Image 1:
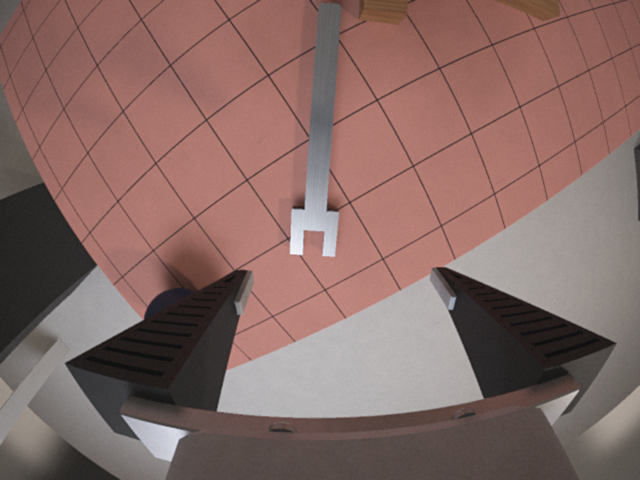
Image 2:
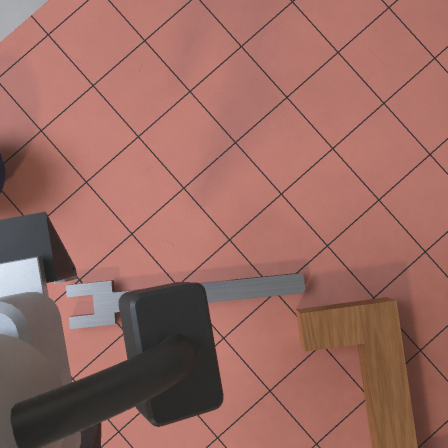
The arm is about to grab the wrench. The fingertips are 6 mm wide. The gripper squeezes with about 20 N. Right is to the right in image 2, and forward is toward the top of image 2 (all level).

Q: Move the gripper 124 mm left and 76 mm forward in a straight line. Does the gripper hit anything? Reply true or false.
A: false
